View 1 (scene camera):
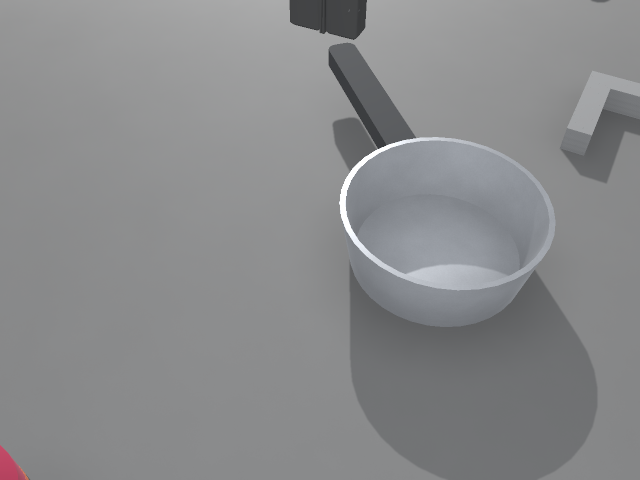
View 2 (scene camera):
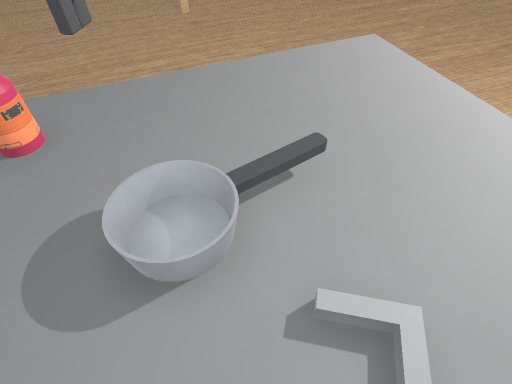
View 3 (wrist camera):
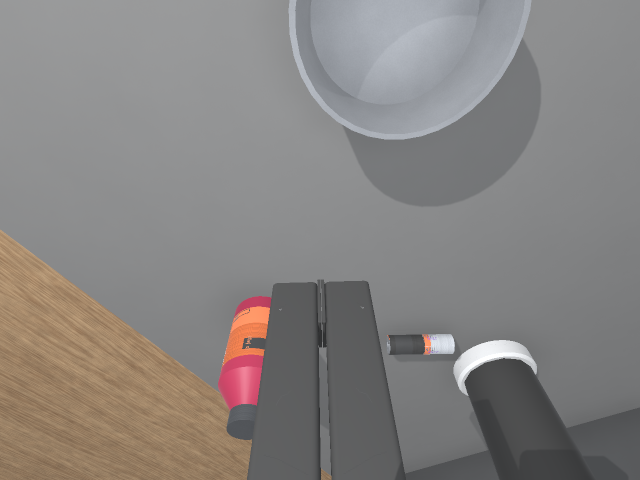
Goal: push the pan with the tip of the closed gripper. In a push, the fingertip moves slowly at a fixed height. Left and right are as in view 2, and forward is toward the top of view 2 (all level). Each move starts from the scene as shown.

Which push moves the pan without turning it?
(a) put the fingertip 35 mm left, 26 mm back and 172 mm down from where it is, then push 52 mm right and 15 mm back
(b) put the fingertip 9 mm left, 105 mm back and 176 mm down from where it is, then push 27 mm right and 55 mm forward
(a)

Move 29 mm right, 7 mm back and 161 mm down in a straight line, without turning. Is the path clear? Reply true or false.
false

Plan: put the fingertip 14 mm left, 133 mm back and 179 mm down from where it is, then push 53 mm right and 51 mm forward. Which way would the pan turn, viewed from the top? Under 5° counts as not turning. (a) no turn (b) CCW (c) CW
a

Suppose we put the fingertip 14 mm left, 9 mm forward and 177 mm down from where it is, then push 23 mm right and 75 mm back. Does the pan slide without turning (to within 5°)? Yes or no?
No

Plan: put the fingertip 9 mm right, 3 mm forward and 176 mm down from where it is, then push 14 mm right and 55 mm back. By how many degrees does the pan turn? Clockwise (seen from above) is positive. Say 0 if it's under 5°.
-31

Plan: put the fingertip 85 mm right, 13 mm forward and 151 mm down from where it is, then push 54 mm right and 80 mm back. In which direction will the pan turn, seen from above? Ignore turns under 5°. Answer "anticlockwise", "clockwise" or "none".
clockwise

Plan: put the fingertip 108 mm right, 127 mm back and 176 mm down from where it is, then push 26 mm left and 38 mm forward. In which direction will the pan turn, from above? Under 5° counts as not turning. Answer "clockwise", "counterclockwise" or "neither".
neither
